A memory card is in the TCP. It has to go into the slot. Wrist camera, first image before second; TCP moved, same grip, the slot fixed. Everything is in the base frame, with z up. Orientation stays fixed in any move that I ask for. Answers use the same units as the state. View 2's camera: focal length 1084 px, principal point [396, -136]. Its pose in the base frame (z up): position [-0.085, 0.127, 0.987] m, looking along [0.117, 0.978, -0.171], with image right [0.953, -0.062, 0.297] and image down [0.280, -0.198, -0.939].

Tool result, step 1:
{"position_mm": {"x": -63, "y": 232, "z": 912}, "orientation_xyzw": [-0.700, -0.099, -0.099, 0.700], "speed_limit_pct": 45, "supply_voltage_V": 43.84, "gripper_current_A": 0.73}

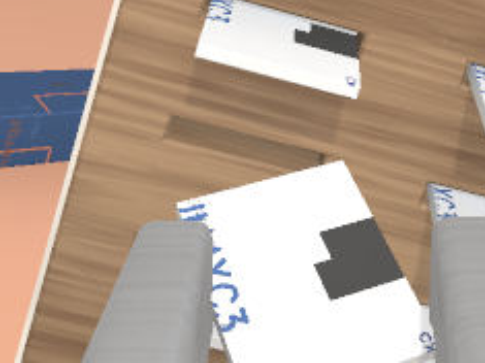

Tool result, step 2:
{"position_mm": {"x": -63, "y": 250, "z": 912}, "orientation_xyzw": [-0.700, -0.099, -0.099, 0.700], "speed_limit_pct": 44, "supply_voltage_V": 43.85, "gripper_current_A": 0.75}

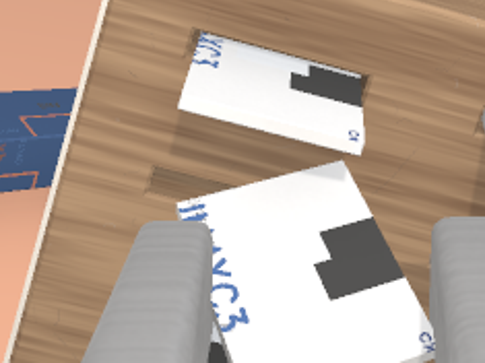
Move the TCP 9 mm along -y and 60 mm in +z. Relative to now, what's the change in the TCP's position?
{"x": 0, "y": -9, "z": 60}

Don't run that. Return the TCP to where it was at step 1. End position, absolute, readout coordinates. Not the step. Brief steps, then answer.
Now at {"x": -63, "y": 250, "z": 912}
Move by {"x": 0, "y": -18, "z": 0}
x: -63 + 0 = -63
y: 250 - 18 = 232
z: 912 + 0 = 912
=> {"x": -63, "y": 232, "z": 912}
